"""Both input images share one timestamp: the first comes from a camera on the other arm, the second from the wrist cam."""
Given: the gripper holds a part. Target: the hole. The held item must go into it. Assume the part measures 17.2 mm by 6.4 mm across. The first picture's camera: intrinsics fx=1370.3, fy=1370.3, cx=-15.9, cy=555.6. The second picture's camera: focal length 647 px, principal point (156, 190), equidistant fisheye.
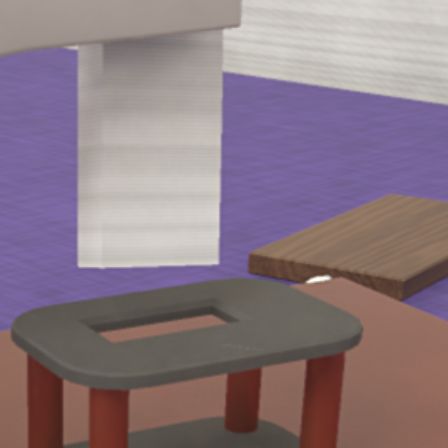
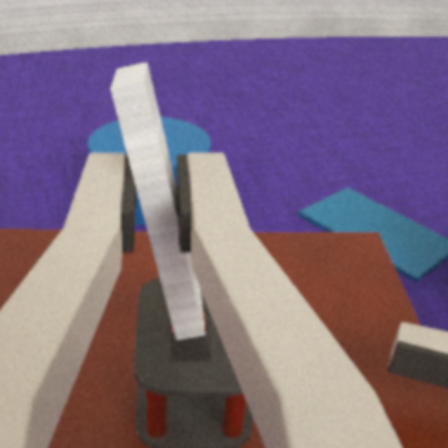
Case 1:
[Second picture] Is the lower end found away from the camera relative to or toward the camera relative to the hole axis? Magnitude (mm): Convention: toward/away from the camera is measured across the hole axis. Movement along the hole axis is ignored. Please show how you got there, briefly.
The second picture: lower end at (189, 315), hole at (189, 331)
The first picture: lower end at (148, 265), hole at (165, 319)
Let g be the gap along the axis, d the offset away from the second picture's camera, and s the offset to the right in the second picture
s ≈ -0.2 mm
In the second picture it looks 3.8 mm out along the axis: 0.74 g + 0.67 d = 3.8
In the first picture it looks -2.4 mm across the axis (right is positive): 0.89 d + 0.46 s = -2.4
Solving: g = 7.5 mm, d = -2.6 mm
Final answer: toward, 2.6 mm

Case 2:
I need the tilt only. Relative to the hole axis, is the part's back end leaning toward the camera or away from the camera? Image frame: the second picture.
away

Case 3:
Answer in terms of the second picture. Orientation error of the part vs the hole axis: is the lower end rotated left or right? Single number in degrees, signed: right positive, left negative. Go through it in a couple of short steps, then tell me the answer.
Lower end at (189, 315)
50 mm back along its center line: (140, 116)
If it were straight, that would be at (196, 120)
The difference has a component of 57.1 px left
At about 5.0 px/mm, that's 57.1 / 5.0 = 11.4 mm
Its back end leans asin(11.4 / 50) = 13° that way, so its lower end points right
Final answer: 13

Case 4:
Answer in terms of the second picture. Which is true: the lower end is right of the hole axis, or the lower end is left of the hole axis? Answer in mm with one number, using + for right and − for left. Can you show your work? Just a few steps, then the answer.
Lower end at (189, 315), hole at (189, 331)
Gap along the axis ≈ 7.6 mm
Pushed straight in, it lands at (188, 339)
Its miss has a component of 0.7 px left
Scale that way ≈ 4.08 px/mm
Offset = 0.7 / 4.08 = 0.2 mm
Final answer: -0.2
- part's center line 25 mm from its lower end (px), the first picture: (150, 62)
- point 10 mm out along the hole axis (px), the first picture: (168, 244)
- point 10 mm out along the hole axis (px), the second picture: (190, 300)
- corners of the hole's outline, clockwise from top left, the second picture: (171, 306), (205, 306), (208, 359), (171, 359)
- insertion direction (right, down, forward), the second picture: [0.00, 0.87, 0.49]
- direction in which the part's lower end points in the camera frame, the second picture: [0.22, 0.90, 0.38]
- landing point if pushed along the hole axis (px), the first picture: (146, 321)
